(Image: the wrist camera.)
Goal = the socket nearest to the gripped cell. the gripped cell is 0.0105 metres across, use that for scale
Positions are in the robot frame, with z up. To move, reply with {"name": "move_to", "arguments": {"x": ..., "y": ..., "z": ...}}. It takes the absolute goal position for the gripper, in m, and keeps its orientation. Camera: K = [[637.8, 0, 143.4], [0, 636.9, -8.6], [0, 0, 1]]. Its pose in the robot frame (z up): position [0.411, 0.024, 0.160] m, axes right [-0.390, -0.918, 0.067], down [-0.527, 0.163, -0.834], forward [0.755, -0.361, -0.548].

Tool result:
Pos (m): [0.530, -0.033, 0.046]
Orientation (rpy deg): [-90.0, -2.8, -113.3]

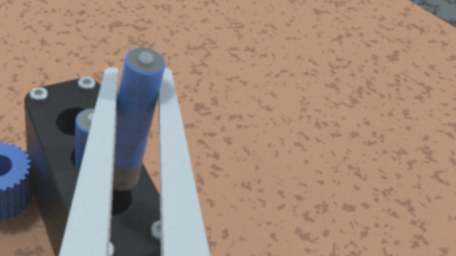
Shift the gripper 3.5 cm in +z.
{"name": "move_to", "arguments": {"x": 0.530, "y": -0.033, "z": 0.081}}

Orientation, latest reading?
[-90.0, -2.8, -113.3]

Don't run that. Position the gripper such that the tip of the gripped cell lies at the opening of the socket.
{"name": "move_to", "arguments": {"x": 0.533, "y": -0.031, "z": 0.034}}
